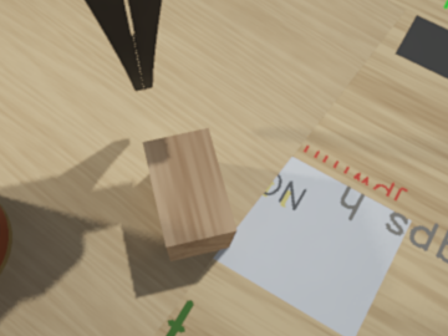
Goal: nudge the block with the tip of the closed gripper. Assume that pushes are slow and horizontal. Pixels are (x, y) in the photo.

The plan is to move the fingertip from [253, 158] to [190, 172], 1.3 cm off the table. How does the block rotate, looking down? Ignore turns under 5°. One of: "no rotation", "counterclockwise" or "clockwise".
counterclockwise
